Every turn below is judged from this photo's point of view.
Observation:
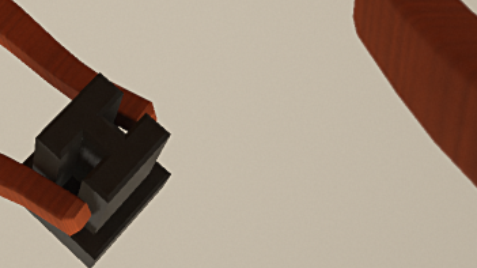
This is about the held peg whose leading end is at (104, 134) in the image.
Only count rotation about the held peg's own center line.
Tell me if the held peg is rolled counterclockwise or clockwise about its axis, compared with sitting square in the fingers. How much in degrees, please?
6° clockwise
